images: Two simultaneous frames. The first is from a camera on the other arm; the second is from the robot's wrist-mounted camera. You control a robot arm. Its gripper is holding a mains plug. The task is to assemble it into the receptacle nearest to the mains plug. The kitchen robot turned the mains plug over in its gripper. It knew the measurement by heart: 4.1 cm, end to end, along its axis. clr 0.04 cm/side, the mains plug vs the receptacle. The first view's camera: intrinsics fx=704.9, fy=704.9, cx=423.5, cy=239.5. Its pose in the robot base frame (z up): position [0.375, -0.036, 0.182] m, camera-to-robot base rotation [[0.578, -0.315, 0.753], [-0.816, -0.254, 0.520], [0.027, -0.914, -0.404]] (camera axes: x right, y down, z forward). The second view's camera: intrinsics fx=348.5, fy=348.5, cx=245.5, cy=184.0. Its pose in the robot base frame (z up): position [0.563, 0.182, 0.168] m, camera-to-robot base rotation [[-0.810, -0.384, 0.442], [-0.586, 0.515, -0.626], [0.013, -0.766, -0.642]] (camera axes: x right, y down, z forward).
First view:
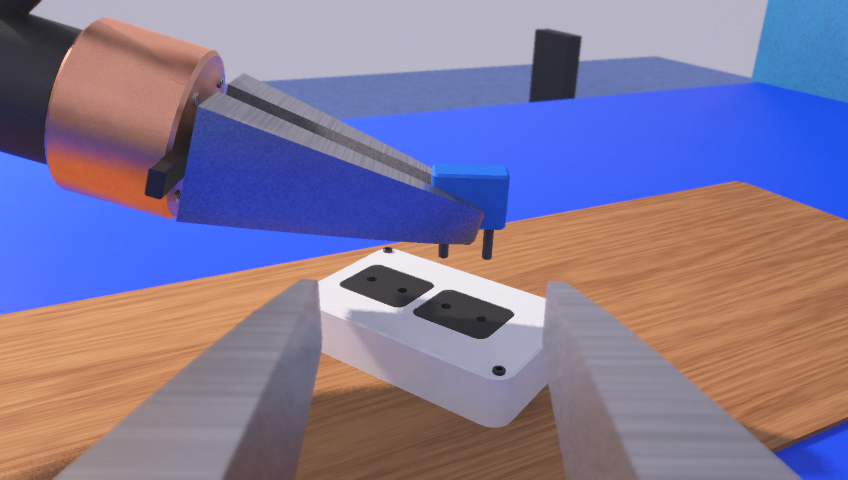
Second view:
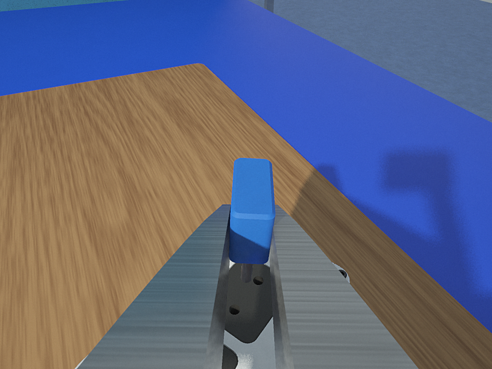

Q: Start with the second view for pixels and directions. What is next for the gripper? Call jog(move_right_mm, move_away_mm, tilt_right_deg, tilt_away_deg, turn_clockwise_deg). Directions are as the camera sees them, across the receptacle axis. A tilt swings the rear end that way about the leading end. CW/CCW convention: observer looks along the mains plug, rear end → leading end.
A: jog(0.6, 0.9, -2, 0, 35)
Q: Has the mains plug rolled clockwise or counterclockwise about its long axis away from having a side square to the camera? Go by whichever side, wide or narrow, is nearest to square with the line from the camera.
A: Counterclockwise
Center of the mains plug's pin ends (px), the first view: (464, 257)
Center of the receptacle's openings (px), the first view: (463, 312)
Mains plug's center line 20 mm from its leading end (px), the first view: (467, 215)
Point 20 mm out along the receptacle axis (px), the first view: (466, 273)
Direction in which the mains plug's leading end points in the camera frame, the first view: [-0.03, 0.90, 0.44]
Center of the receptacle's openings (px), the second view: (246, 294)
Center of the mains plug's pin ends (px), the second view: (246, 259)
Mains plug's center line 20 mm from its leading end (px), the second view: (249, 226)
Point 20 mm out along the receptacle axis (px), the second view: (247, 268)
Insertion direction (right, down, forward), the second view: [-0.01, 0.77, 0.64]
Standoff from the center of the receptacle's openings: 27.2 mm
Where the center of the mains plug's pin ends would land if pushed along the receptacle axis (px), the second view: (245, 296)
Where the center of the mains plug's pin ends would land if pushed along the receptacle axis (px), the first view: (461, 311)
